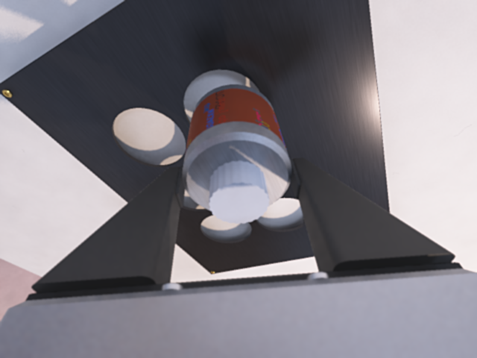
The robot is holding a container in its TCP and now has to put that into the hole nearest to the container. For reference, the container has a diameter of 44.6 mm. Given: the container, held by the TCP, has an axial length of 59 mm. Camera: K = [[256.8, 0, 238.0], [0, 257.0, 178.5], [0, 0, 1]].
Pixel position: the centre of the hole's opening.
(223, 110)

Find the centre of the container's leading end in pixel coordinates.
(233, 123)

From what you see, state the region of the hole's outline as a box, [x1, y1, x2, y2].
[183, 69, 264, 143]

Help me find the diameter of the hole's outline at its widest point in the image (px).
82 px

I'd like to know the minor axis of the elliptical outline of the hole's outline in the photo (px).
72 px

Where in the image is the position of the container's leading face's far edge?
(228, 154)

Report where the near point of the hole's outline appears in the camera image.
(228, 70)

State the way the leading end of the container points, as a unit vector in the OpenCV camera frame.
[-0.05, -0.67, 0.74]

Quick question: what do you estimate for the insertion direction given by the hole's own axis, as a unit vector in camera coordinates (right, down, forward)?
[0.05, -0.71, 0.71]

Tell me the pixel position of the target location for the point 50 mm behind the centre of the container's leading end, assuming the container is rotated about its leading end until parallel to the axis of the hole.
(225, 193)

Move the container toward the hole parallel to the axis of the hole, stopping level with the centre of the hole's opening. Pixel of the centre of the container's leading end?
(234, 112)

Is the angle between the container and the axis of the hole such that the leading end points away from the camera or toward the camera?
Away

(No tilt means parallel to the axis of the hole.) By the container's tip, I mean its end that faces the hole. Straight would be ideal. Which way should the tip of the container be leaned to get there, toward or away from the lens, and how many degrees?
Toward the lens, 4°

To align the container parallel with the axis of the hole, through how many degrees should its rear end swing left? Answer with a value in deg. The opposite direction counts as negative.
5

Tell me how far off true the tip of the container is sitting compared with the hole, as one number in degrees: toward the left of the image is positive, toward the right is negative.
5°
